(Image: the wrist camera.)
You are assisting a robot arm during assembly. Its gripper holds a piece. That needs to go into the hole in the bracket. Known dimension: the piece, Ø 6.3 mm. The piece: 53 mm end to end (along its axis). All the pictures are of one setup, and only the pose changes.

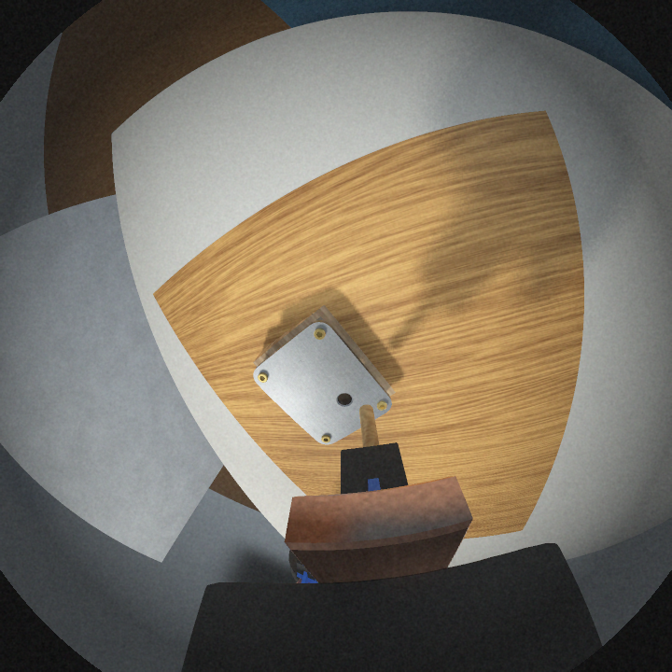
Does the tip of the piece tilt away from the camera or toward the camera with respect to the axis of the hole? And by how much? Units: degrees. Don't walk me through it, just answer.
toward, 2.0 deg
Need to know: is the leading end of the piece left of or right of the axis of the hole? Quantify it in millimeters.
right, 9.7 mm
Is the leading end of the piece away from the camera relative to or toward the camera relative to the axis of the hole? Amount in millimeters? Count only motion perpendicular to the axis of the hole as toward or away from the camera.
toward, 1.0 mm

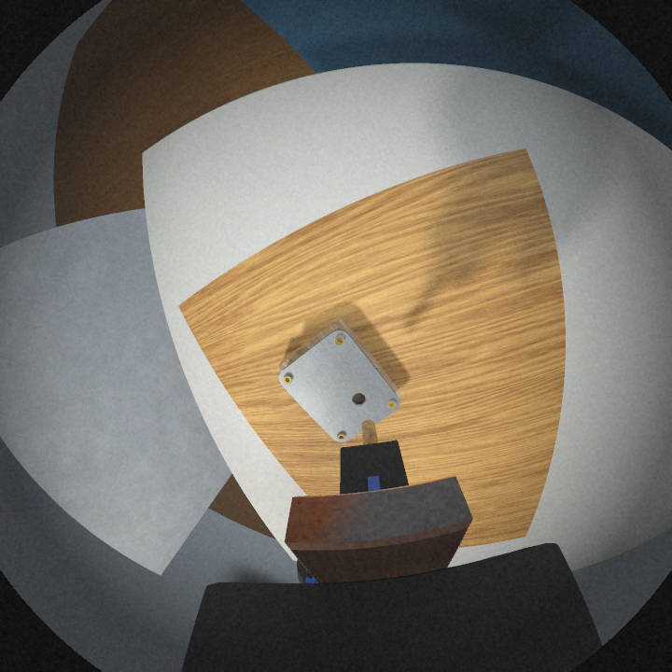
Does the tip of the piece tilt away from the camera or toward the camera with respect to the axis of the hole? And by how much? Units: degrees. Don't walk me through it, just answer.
away, 5.2 deg
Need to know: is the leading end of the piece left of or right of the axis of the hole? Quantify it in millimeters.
right, 3.0 mm
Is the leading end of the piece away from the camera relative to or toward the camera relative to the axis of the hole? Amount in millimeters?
toward, 0.1 mm

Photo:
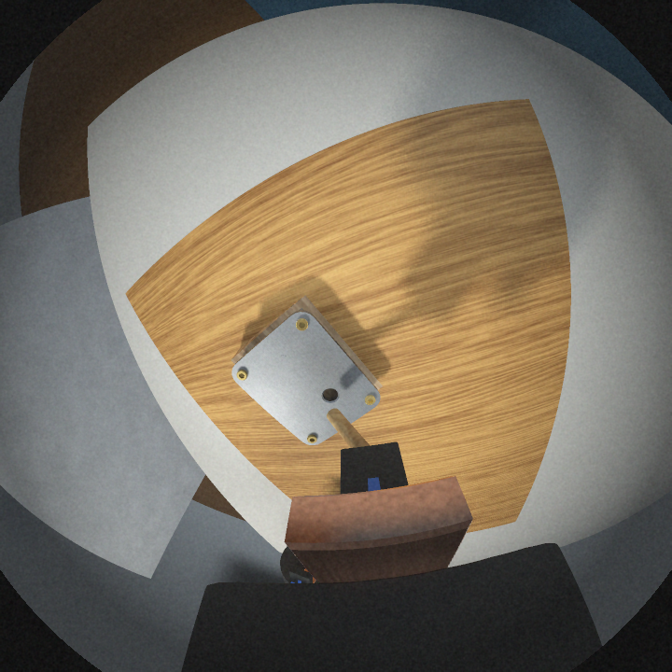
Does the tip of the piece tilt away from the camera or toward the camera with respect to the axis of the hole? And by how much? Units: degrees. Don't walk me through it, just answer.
toward, 4.3 deg
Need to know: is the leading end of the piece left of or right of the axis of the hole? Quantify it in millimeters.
right, 0.2 mm
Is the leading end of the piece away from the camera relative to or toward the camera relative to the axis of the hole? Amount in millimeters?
away, 4.2 mm

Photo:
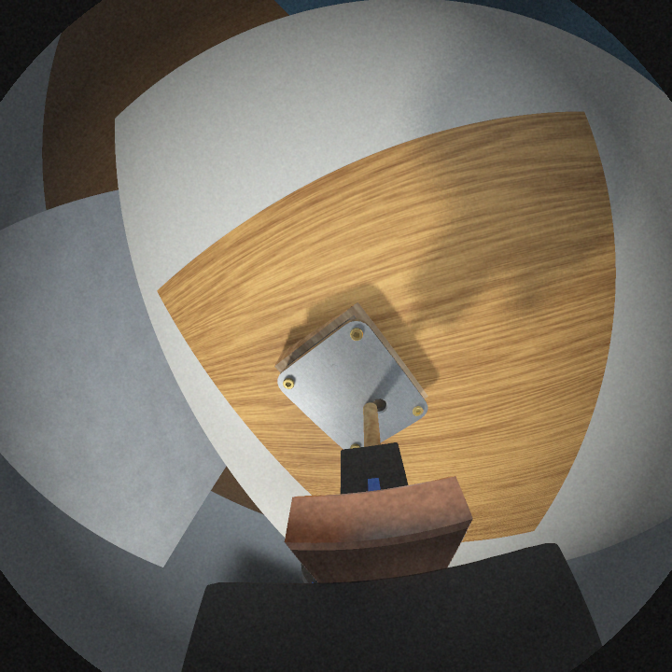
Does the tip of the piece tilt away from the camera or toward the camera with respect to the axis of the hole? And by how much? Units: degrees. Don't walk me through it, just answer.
toward, 2.9 deg
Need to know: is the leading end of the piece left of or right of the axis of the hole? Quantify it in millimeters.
left, 4.1 mm

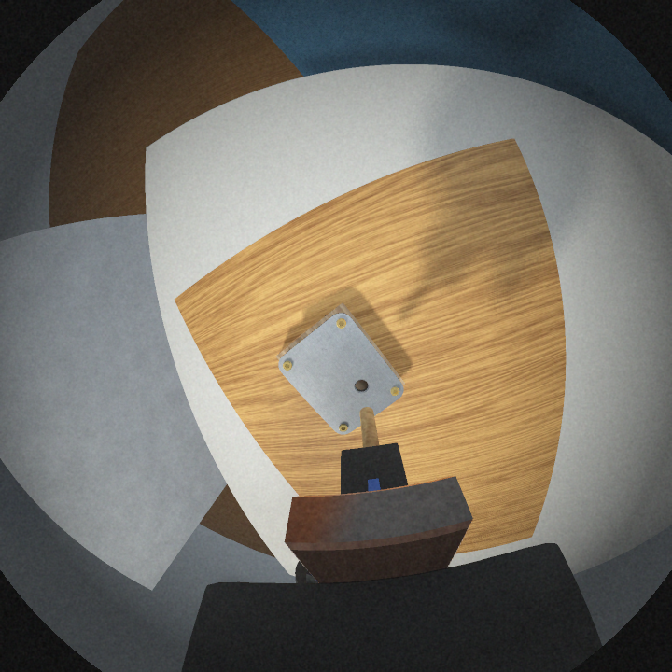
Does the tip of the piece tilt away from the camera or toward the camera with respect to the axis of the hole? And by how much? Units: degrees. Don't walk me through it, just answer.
toward, 8.1 deg
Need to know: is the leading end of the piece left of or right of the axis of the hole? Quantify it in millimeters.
left, 0.8 mm
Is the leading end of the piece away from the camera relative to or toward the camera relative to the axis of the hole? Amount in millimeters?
away, 2.7 mm

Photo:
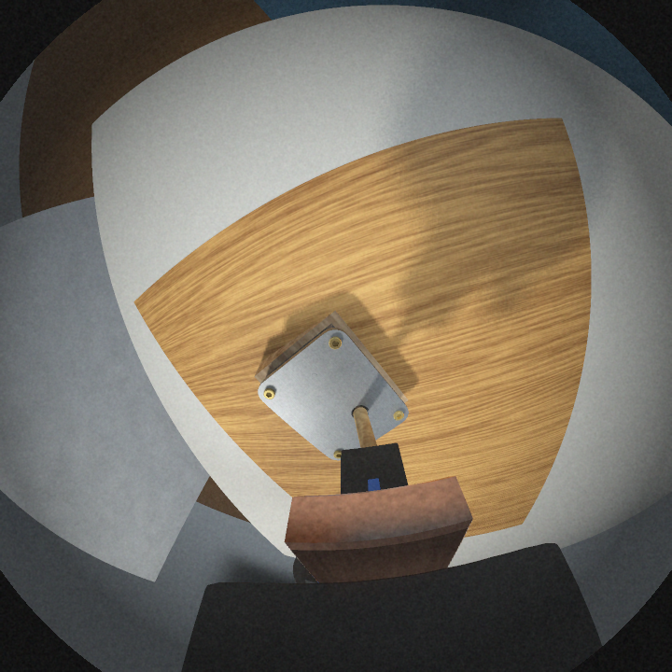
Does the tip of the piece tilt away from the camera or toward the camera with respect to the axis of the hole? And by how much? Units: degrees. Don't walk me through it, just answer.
toward, 0.4 deg
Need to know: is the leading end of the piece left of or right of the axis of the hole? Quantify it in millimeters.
left, 0.1 mm

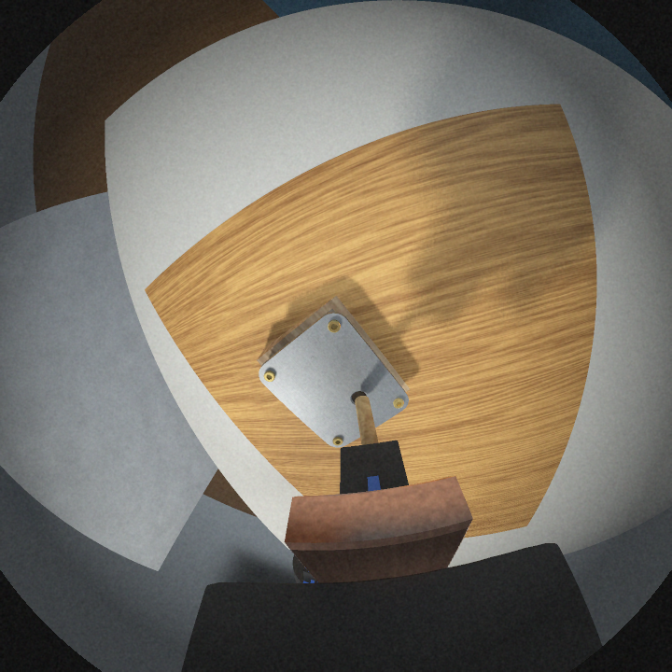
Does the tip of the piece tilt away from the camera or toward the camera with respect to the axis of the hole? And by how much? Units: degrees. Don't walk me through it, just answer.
toward, 9.8 deg
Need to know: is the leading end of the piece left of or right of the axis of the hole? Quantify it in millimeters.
right, 1.0 mm
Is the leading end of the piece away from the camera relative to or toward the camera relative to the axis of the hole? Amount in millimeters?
toward, 1.1 mm

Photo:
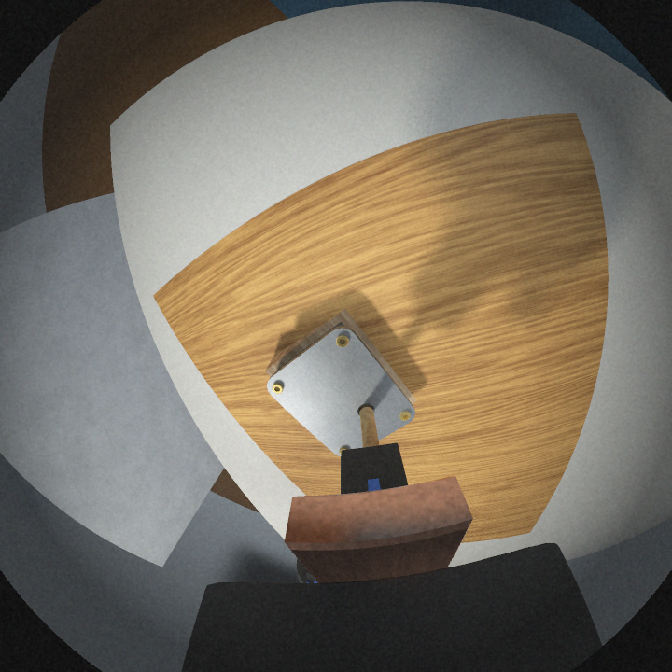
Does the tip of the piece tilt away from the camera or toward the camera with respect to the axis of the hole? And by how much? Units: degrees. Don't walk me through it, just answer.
0.0 deg
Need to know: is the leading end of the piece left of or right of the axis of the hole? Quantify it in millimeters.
0.0 mm
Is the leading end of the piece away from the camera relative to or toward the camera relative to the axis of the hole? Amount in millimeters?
0.0 mm
